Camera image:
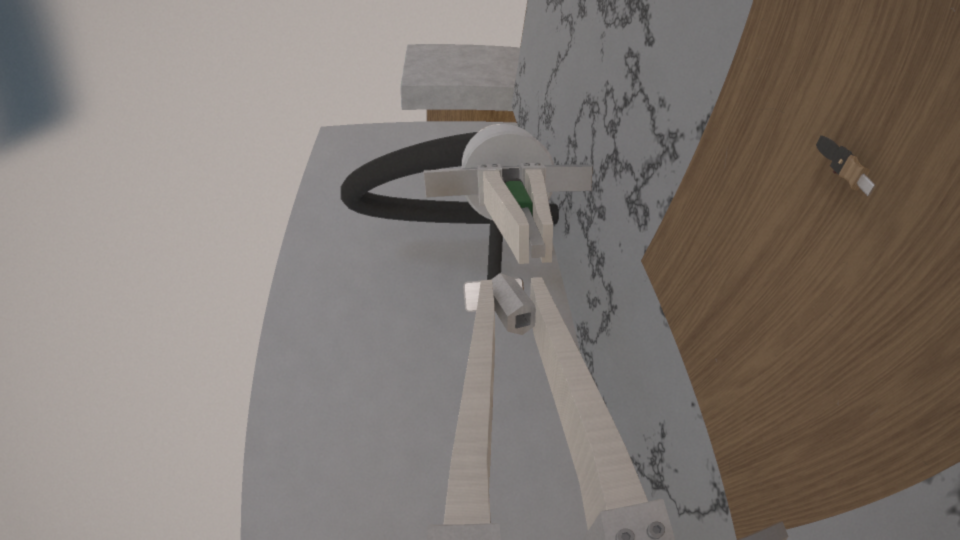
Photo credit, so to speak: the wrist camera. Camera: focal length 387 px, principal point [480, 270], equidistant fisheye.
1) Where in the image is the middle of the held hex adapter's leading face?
[500, 287]

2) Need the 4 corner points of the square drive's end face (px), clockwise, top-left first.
[531, 245], [545, 244], [545, 257], [531, 258]

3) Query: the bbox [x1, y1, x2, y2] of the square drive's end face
[531, 244, 545, 258]

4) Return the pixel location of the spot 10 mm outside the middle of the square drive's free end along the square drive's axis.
[542, 261]

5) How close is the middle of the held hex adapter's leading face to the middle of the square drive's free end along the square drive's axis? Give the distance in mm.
2.7 mm

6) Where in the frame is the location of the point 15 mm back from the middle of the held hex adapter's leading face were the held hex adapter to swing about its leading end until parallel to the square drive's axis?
[502, 305]

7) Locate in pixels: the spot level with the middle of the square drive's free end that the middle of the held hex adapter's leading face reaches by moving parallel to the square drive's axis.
[499, 284]

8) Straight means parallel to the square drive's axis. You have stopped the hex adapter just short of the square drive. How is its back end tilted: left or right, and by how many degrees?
Right, 15.1°

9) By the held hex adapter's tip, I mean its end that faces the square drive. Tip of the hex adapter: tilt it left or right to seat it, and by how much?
Right by 15.1°

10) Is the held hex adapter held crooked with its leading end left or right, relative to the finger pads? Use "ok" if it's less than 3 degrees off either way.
left

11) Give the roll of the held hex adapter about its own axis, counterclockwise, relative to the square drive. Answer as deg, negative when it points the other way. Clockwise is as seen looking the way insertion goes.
0.0

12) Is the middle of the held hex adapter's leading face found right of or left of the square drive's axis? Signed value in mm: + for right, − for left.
-20.9

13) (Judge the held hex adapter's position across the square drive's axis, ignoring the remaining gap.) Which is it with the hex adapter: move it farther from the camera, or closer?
Move it closer to the camera, 11.5 mm.

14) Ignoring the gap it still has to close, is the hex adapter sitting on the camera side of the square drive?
No

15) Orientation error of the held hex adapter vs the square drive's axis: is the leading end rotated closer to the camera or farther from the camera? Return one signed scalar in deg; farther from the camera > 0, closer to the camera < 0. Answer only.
-6.1

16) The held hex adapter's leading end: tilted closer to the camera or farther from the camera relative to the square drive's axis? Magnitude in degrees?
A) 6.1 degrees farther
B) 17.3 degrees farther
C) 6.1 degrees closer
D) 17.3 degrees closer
C
